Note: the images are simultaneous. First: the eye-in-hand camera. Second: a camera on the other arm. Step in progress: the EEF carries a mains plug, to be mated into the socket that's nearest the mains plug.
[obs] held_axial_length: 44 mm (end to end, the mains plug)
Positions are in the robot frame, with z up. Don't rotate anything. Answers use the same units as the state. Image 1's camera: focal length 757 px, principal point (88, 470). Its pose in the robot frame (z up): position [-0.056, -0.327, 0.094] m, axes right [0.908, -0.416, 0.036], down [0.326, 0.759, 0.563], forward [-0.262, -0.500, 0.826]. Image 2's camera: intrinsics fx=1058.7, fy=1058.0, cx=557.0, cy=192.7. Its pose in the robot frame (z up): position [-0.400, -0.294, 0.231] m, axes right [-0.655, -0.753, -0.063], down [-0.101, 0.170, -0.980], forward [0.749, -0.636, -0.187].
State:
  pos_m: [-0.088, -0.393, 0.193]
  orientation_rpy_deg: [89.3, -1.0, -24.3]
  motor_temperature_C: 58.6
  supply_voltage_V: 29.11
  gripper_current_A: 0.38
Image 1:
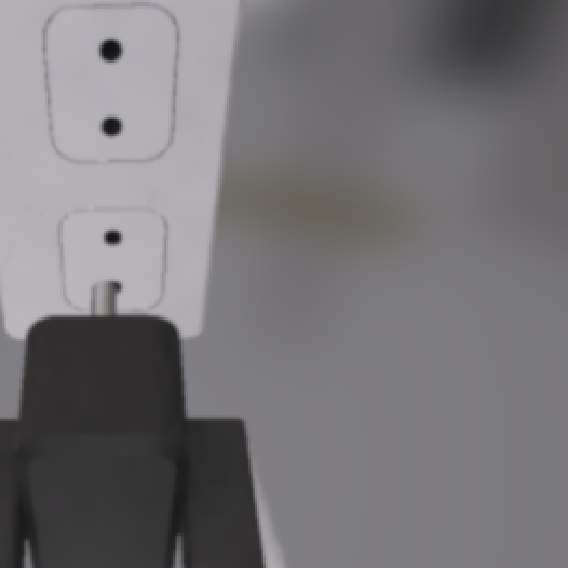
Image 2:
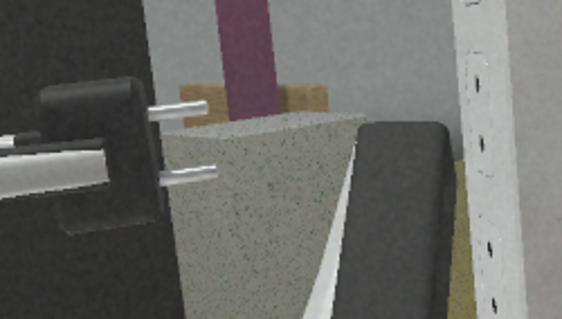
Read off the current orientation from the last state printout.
[89.3, -1.0, -24.3]

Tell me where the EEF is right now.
[-0.088, -0.393, 0.193]
